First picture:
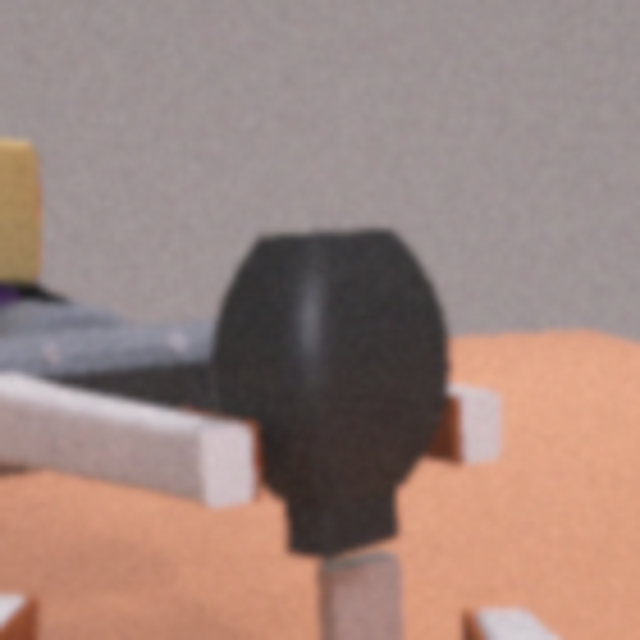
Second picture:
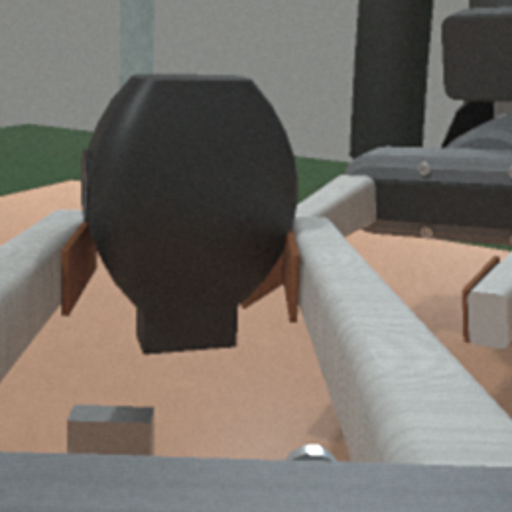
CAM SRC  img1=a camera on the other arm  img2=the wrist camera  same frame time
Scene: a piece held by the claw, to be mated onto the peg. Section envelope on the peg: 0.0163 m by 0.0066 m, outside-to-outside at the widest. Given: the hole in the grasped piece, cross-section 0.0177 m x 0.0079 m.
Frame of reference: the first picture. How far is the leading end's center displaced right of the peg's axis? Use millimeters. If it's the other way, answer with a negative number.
-2.6
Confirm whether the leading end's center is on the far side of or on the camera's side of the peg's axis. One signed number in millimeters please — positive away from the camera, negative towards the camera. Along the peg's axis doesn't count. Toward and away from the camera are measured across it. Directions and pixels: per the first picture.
-21.1
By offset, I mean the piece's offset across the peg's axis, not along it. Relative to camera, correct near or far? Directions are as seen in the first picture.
Far
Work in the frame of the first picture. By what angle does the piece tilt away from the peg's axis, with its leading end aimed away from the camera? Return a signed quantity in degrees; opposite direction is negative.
0
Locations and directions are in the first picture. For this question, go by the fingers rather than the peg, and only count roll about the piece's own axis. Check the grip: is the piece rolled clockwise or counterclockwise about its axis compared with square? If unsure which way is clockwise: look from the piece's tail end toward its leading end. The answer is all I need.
counterclockwise
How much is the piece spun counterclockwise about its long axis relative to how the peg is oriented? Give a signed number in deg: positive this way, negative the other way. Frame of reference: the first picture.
16
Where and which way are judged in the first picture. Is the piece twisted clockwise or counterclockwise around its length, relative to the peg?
counterclockwise
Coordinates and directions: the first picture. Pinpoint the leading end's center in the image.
(344, 546)
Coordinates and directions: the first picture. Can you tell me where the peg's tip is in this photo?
(358, 560)
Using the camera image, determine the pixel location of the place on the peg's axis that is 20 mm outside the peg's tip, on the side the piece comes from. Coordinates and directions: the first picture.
(353, 463)
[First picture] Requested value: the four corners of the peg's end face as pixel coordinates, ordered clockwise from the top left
(315, 564), (382, 550), (400, 556), (332, 570)
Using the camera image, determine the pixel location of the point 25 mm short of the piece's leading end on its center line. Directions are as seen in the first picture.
(336, 412)
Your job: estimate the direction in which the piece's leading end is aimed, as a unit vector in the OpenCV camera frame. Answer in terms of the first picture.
[0.06, 0.98, 0.17]
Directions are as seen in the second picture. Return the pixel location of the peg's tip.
(111, 413)
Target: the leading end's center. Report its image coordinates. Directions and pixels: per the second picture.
(186, 342)
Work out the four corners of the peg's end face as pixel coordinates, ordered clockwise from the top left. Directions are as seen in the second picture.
(73, 404), (155, 406), (151, 423), (66, 420)
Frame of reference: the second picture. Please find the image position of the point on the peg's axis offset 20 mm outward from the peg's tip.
(112, 315)
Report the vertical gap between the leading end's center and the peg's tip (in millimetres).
8.2
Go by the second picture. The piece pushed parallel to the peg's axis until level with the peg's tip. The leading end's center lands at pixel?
(185, 378)
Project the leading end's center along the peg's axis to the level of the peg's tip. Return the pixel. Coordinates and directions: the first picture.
(346, 589)
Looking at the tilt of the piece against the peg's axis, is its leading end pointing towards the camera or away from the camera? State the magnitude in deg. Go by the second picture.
0°
